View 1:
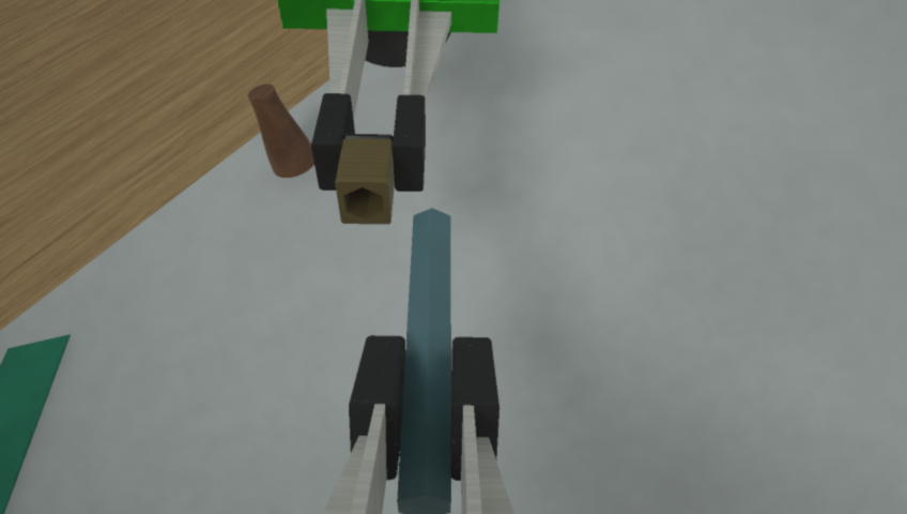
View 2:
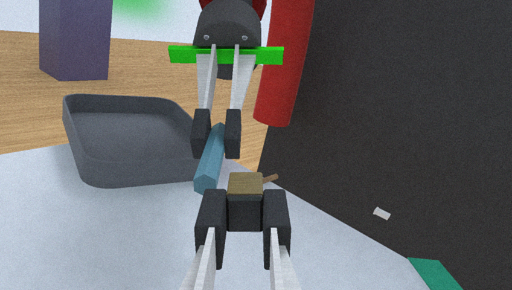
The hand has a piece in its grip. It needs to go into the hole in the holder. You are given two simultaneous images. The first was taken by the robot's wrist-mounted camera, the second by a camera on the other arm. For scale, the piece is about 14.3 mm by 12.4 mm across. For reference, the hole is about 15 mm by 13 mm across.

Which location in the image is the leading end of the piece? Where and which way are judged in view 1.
(432, 223)
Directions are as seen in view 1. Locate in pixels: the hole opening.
(364, 203)
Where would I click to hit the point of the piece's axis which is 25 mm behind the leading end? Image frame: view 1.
(430, 281)
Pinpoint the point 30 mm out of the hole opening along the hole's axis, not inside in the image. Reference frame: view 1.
(354, 271)
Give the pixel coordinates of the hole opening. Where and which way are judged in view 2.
(246, 188)
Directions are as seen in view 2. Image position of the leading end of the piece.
(204, 185)
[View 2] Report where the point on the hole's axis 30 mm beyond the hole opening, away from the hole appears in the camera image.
(247, 165)
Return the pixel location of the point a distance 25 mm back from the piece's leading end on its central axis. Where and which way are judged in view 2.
(210, 166)
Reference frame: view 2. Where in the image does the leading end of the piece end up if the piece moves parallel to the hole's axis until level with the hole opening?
(203, 191)
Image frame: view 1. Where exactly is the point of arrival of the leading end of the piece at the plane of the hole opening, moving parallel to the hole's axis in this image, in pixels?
(432, 209)
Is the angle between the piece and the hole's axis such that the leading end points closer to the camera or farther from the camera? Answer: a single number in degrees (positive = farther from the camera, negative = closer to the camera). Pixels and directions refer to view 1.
0
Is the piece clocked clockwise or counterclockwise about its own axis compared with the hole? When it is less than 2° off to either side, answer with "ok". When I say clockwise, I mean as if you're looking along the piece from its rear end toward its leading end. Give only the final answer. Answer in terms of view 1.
ok
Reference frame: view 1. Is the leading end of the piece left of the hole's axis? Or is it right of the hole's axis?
right
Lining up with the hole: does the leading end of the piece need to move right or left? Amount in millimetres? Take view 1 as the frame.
23 mm left
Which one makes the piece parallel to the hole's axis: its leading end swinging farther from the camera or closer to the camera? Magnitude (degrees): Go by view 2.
0°
